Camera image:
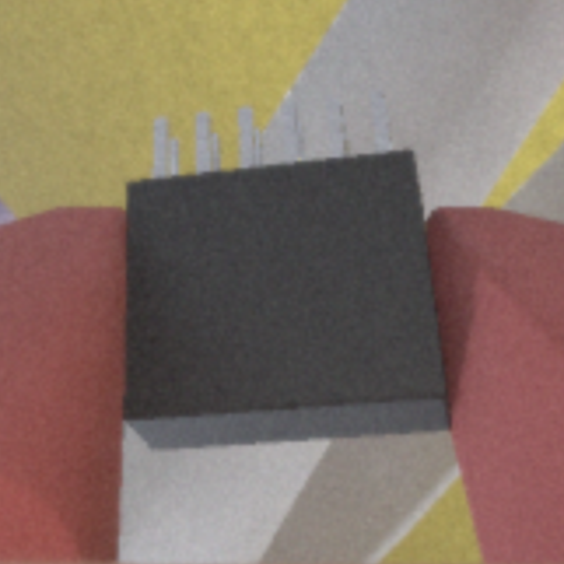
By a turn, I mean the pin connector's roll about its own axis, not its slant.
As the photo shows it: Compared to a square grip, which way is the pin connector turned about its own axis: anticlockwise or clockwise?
anticlockwise
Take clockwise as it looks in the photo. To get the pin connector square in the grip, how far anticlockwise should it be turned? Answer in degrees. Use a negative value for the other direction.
-14
